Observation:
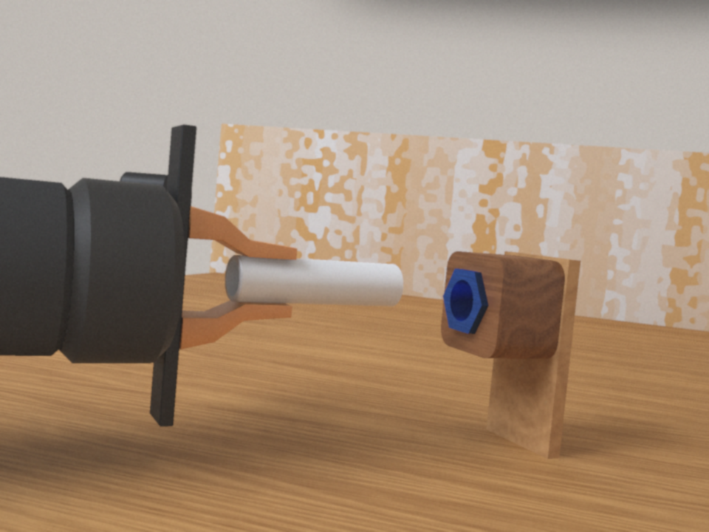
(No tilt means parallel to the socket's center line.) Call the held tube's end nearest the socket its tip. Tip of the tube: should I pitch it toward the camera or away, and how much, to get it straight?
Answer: Toward, 4°
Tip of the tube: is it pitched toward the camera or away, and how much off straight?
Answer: Away, 4°
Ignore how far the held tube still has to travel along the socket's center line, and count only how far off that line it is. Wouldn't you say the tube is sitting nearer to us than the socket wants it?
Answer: No
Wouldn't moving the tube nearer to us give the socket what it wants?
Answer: Yes
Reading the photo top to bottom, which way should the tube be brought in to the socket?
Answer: Toward the bottom
